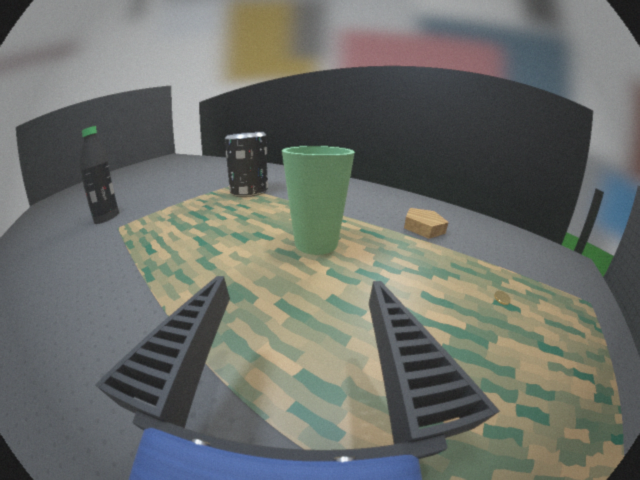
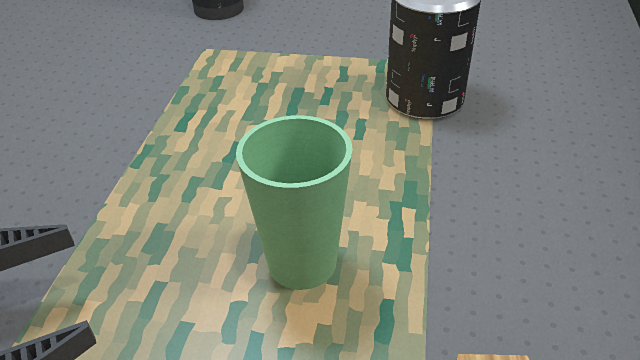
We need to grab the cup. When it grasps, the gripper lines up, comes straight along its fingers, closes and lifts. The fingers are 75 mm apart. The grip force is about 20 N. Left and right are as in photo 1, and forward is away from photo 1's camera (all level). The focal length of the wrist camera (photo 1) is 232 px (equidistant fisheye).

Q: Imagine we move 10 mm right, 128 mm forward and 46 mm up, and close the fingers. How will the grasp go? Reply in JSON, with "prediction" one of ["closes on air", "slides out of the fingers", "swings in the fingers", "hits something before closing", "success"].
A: {"prediction": "success"}
